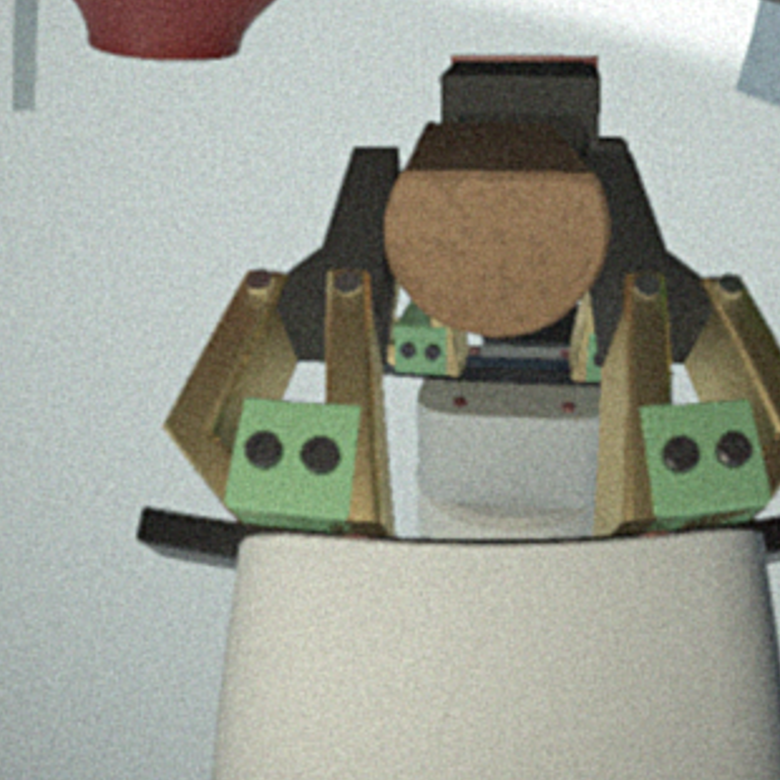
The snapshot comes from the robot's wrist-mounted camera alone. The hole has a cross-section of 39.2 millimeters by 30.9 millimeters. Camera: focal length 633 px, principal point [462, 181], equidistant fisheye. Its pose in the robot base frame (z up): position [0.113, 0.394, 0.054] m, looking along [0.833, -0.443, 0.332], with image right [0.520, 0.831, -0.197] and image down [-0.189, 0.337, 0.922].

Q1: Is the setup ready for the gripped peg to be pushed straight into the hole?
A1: No. Swing the gripped peg's back end 6° to the left and 7° further from the camera, pivoting on its tip. Shift the gripped peg 8 mm to the right and 2 mm nearer to the camera. Then guide it straight in.
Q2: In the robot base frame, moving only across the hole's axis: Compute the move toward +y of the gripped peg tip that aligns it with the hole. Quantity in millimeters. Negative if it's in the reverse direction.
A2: 7
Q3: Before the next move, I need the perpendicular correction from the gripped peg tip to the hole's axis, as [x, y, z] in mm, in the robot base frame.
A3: [3.3, 7.2, -1.7]
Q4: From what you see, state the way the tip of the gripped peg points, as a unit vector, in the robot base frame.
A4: [0.86, -0.50, 0.11]
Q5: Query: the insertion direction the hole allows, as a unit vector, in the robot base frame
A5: [0.91, -0.42, -0.01]
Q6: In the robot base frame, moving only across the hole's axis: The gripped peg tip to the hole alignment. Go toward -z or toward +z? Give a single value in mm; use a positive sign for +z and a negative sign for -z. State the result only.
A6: -2
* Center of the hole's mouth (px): [520, 154]
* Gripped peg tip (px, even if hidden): [487, 163]
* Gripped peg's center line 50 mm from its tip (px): [495, 217]
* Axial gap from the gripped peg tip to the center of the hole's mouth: 9 mm
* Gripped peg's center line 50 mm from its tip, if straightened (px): [463, 242]
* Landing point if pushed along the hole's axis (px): [490, 153]
